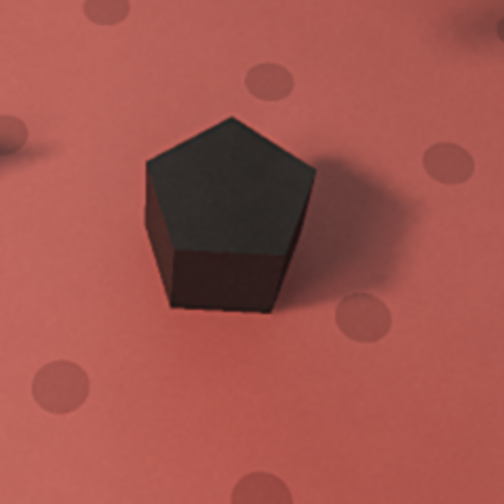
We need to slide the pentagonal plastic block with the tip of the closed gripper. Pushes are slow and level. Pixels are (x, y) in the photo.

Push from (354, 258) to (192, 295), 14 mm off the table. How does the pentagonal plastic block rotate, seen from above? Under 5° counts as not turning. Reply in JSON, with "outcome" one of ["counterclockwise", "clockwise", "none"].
{"outcome": "clockwise"}
